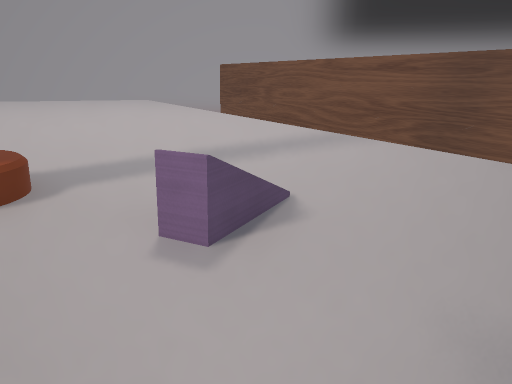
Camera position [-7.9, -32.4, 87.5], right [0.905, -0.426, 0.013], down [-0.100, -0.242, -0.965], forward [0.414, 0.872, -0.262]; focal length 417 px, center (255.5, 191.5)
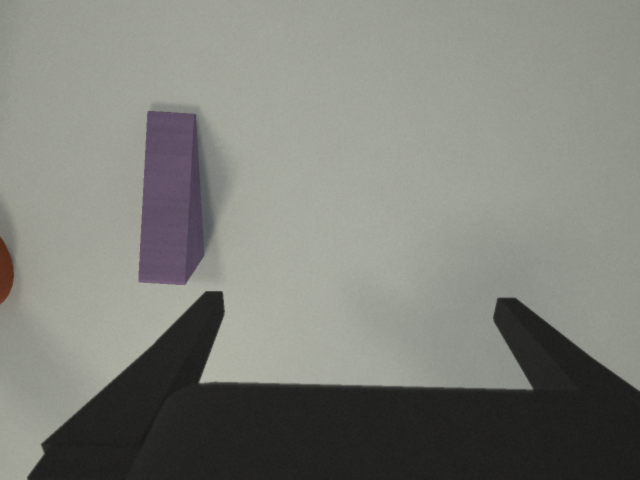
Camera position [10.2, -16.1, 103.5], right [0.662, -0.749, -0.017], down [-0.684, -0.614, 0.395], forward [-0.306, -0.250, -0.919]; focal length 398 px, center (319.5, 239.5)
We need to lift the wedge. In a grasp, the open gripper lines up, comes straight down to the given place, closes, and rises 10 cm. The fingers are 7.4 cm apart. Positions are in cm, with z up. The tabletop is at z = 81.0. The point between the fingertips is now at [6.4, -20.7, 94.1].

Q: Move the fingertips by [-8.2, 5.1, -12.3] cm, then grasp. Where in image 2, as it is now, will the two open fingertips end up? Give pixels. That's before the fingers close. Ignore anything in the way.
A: [120, 229] and [246, 231]

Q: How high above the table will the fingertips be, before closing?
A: 0.9 cm

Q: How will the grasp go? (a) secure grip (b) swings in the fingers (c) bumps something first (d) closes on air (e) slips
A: a

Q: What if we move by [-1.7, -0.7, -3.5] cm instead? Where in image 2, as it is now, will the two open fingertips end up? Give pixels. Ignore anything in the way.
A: [233, 291] and [433, 296]

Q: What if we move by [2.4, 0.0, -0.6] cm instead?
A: [280, 234] and [557, 240]

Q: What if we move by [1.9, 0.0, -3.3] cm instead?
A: [281, 212] and [503, 217]

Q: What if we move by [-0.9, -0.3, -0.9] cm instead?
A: [221, 312] and [465, 317]
